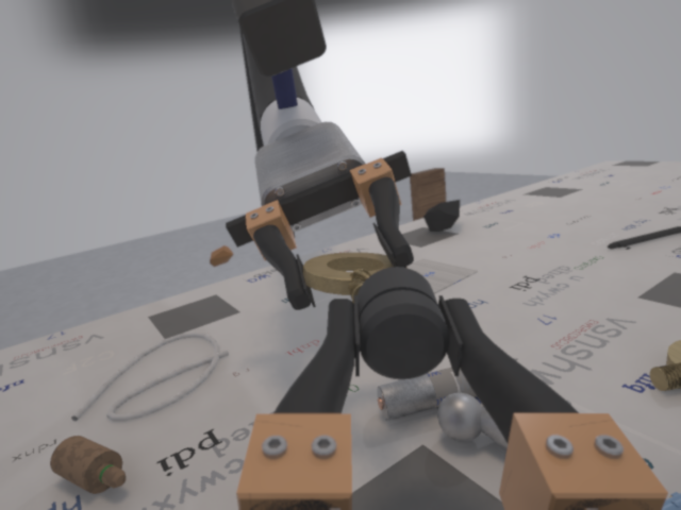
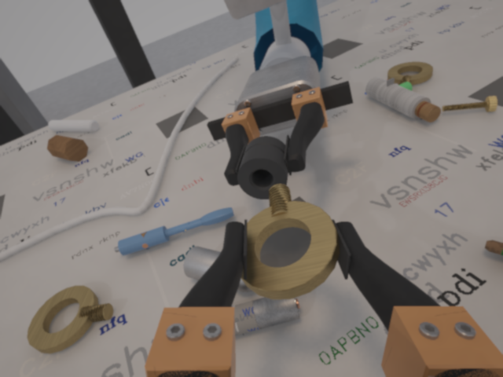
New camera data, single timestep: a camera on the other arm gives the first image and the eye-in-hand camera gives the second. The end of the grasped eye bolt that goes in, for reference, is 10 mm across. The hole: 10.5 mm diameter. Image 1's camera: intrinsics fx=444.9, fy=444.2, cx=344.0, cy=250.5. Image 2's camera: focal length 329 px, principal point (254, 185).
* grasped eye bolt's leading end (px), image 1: (366, 297)
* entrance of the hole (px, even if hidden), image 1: (395, 301)
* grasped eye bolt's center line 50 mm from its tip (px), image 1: (349, 259)
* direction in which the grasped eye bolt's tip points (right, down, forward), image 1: [0.10, 0.23, -0.97]
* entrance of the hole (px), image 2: (262, 179)
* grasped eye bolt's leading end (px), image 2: (279, 191)
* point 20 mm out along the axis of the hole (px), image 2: (256, 206)
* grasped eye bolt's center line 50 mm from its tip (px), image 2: (288, 291)
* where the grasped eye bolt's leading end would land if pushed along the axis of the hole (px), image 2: (280, 180)
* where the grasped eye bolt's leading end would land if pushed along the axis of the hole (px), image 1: (367, 310)
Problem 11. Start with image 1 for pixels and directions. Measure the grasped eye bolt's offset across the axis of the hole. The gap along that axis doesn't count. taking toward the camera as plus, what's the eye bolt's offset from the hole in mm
-1.5 mm
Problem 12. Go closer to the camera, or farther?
Closer.
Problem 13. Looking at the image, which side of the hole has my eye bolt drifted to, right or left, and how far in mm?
Left, 8.9 mm
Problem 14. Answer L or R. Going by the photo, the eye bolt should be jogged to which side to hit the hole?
R
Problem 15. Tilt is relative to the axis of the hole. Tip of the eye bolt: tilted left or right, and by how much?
Right by 7°
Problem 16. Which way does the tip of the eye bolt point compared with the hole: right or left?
Right
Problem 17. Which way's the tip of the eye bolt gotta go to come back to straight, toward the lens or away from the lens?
Away
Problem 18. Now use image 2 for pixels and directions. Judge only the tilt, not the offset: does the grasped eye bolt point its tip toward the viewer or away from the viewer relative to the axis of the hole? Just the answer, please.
toward
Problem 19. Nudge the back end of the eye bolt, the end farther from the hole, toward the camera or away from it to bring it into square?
Toward the camera
